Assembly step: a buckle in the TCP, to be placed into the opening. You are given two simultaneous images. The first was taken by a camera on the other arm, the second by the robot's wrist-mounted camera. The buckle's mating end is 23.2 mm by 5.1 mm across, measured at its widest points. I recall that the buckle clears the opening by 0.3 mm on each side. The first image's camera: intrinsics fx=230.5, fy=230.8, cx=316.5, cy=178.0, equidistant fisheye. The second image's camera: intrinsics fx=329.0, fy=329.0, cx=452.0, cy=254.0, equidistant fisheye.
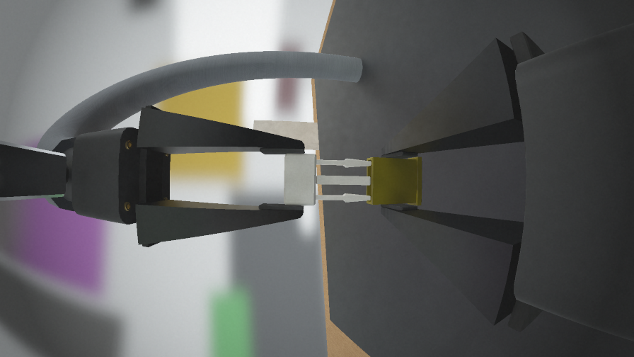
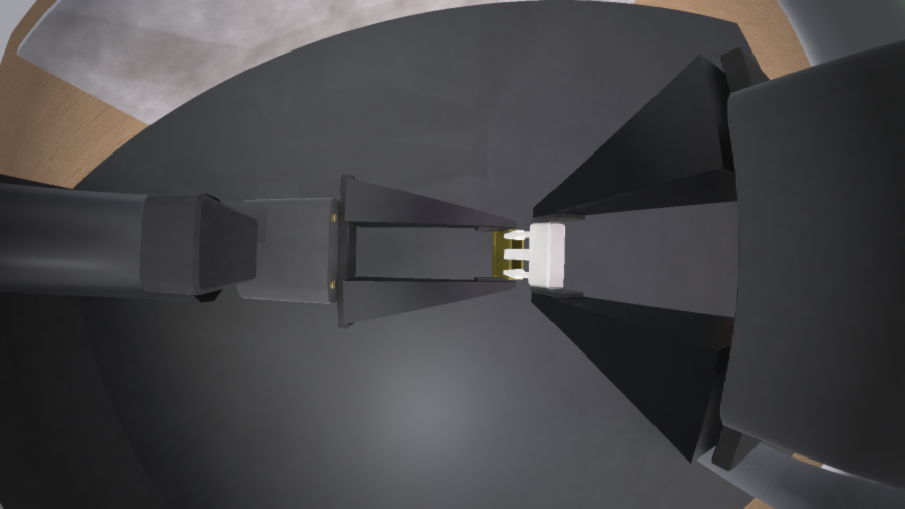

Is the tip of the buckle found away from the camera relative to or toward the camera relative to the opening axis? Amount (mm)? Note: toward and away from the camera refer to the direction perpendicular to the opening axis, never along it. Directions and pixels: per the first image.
toward, 5.6 mm

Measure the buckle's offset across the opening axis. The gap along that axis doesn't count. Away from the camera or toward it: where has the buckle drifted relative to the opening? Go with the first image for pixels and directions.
Toward it

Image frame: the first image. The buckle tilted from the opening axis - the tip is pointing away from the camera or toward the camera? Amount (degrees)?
toward, 9 degrees
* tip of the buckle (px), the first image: (369, 180)
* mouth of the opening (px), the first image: (369, 180)
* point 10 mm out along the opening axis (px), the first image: (353, 180)
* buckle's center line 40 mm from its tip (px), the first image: (295, 179)
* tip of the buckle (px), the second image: (508, 254)
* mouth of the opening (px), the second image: (516, 254)
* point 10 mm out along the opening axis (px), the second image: (522, 254)
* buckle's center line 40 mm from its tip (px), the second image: (549, 255)
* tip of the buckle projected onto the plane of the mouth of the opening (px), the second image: (506, 254)
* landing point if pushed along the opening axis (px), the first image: (373, 180)
